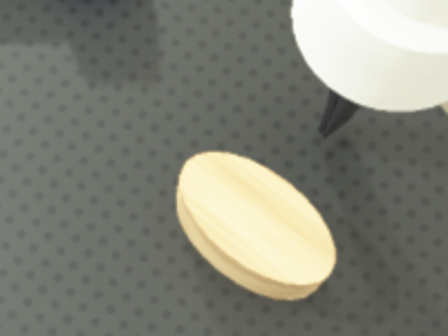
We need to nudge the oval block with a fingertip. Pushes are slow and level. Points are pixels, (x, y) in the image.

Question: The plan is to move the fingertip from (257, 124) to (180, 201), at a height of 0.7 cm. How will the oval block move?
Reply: It slides, and turns counterclockwise by about 30° (seen from above).
